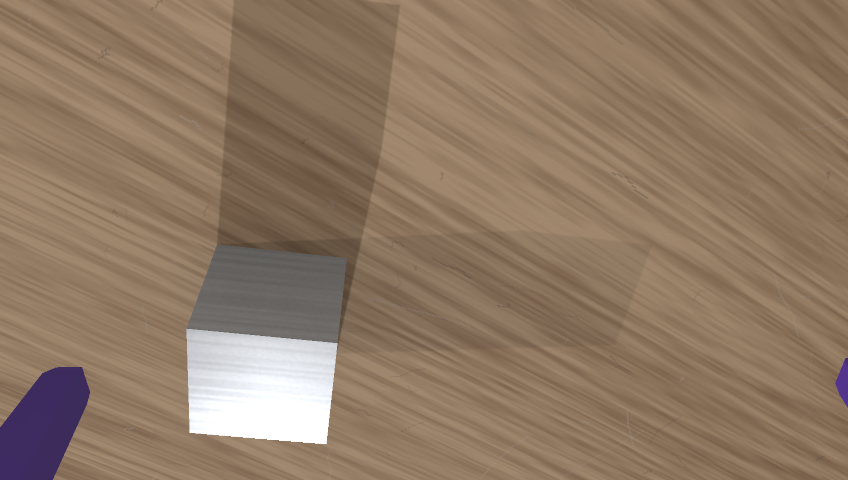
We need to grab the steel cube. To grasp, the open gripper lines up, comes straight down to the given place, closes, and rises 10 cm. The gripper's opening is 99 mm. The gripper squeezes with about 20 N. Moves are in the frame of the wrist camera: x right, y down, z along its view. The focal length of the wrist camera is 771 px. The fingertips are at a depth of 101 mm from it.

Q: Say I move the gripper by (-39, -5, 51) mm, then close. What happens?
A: It's held firmly, and lifts cleanly.

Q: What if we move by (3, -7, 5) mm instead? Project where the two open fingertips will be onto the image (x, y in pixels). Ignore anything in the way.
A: (121, 319) and (838, 311)
